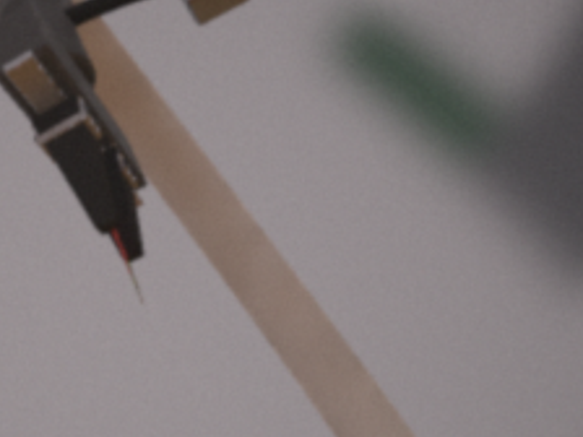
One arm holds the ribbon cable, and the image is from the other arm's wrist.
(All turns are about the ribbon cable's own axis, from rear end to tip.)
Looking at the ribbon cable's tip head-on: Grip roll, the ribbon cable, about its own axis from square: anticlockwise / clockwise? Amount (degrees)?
clockwise, 14°
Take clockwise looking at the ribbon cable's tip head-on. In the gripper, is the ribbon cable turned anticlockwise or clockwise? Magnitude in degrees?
clockwise, 14°
